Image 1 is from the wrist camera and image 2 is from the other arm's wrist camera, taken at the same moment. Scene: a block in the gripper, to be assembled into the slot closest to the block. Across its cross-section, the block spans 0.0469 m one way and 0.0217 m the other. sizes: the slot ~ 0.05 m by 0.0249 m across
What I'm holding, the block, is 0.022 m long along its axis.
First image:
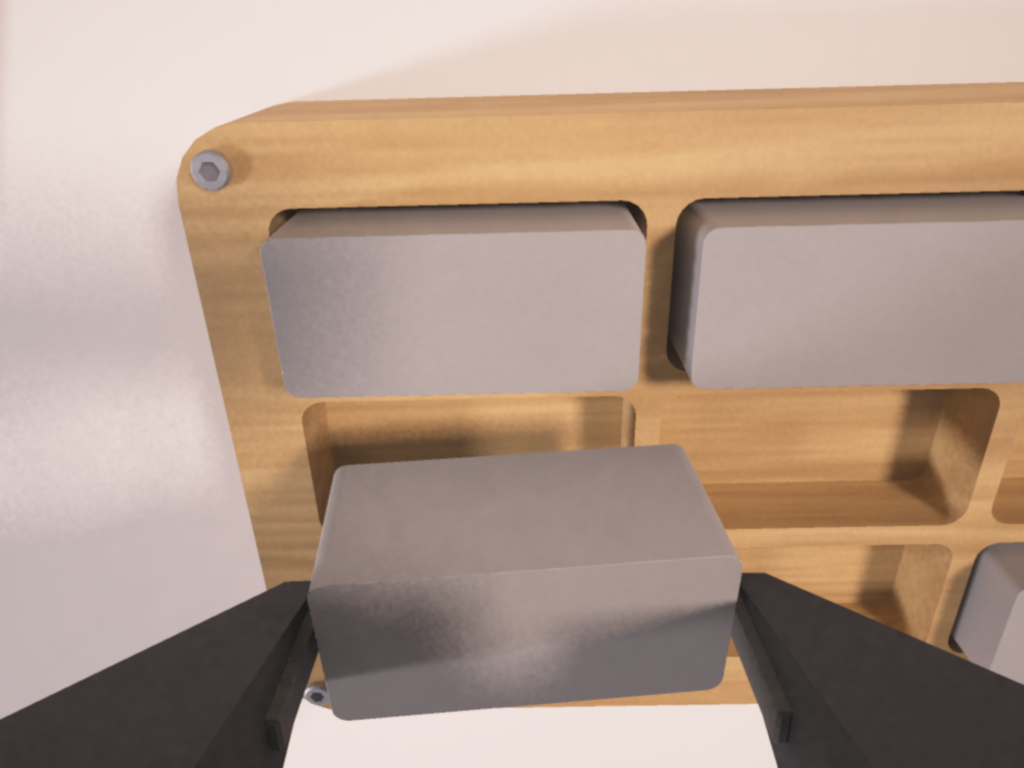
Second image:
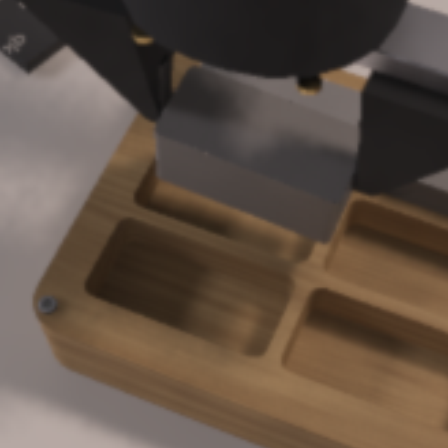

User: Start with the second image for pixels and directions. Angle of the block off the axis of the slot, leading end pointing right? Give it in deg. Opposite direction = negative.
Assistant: -3
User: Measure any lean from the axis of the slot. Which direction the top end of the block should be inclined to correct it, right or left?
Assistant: It should be inclined to the left.
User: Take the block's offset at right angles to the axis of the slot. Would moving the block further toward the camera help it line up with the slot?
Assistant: No
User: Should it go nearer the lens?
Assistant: No
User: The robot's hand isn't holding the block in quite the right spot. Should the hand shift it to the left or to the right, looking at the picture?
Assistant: It should shift it to the left.
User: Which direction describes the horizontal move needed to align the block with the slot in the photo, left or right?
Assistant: Left
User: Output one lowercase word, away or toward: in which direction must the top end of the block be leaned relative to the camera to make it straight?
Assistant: away
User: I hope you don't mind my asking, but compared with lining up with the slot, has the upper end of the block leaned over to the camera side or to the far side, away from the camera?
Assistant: Camera side
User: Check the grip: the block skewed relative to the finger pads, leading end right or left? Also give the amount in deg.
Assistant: Left, 5°
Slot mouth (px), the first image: x=471, y=470
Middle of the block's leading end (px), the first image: x=513, y=518
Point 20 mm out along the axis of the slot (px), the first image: x=463, y=554
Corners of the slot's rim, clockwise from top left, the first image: x=298, y=402, x=637, y=395, x=629, y=531, x=322, y=537
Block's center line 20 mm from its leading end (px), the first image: x=528, y=630
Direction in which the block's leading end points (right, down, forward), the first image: [-0.08, -0.49, 0.87]
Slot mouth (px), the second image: x=234, y=196
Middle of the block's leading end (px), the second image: x=257, y=176
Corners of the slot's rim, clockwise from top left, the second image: x=168, y=132, x=339, y=190, x=305, y=266, x=128, y=203
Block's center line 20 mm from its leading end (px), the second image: x=262, y=135
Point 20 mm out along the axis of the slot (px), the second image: x=232, y=153
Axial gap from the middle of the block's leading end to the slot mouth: 13 mm
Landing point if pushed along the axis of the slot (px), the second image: x=257, y=203
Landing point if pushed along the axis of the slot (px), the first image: x=513, y=467
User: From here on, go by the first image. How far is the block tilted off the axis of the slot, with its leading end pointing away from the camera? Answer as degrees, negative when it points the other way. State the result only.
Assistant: -2
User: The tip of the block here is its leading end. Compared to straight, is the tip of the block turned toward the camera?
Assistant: Yes
